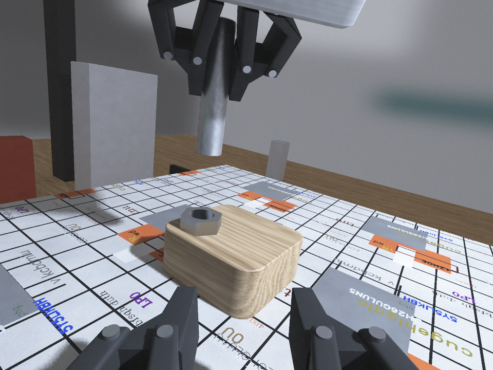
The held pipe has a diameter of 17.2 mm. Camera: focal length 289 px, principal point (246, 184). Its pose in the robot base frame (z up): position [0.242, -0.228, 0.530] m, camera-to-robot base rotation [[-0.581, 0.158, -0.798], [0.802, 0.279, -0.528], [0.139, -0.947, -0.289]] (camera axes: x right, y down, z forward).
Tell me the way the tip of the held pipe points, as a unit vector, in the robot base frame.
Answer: [0.00, 0.00, -1.00]
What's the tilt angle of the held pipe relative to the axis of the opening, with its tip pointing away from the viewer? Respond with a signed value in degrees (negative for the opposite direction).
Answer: 0
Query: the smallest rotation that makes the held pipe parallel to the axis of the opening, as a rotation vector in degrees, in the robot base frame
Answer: [0, 0, 0]
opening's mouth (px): (202, 214)
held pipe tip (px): (208, 152)
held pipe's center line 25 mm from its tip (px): (212, 114)
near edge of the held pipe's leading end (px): (208, 155)
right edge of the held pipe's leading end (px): (221, 154)
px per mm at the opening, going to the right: 1.4
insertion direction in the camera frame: [-0.14, 0.95, 0.29]
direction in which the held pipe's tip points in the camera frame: [-0.14, 0.95, 0.29]
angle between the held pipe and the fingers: 35°
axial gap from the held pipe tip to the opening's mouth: 44 mm
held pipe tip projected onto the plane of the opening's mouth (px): (202, 214)
